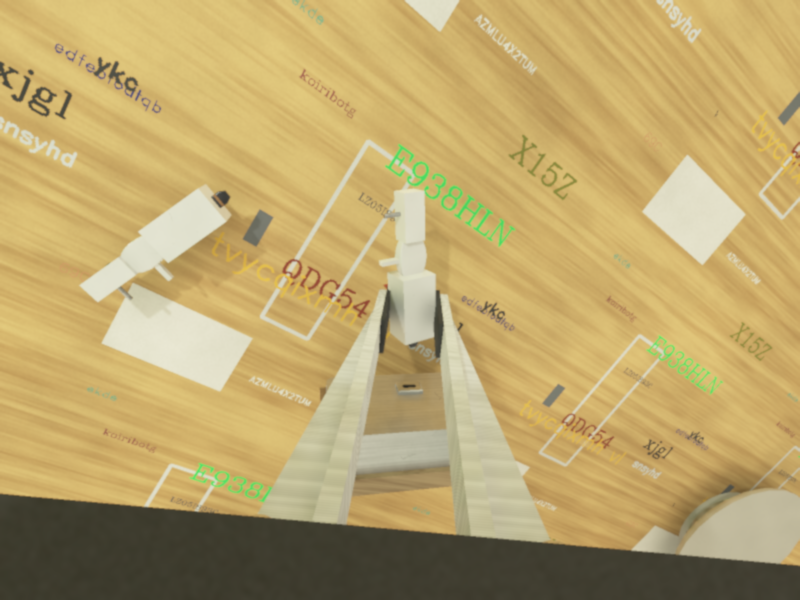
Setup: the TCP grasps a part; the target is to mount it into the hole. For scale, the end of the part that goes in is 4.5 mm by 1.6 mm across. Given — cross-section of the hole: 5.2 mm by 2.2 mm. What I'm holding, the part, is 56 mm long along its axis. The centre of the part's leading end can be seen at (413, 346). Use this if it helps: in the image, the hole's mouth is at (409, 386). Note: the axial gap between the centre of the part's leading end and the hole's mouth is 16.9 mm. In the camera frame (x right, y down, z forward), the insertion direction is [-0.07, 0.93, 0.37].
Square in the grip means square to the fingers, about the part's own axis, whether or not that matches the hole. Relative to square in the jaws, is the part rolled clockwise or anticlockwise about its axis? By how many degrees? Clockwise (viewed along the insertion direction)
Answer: Can't tell exactly from this view: somewhere between 18.0° anticlockwise and 54.0° anticlockwise. A closer look or another angle would help.

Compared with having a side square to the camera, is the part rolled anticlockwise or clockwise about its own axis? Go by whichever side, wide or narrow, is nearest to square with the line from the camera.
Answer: anticlockwise

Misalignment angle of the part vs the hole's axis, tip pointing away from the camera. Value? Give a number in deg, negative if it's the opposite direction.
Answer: 1.6

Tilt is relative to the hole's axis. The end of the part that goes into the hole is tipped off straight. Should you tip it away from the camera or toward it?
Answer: toward

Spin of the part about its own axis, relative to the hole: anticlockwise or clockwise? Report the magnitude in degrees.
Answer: Unclear from this view: somewhere between 6.0° anticlockwise and 43.0° anticlockwise. I'd look again from closer, or from another side.

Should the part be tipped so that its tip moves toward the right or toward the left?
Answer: Its tip should move toward the left.

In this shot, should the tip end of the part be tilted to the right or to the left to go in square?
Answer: It should be tilted to the left.
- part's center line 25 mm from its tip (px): (411, 282)
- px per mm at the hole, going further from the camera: 1.4
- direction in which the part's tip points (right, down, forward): [0.04, 0.92, 0.38]
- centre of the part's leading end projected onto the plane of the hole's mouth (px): (409, 386)
